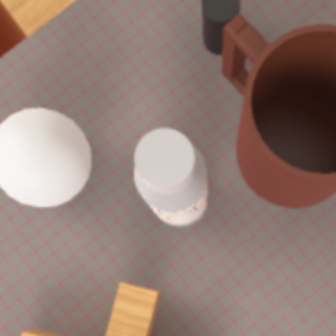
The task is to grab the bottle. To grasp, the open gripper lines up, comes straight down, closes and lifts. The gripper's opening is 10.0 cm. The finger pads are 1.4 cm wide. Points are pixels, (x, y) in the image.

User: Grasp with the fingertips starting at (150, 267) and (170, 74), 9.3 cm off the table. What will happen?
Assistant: It's held firmly, and lifts cleanly.
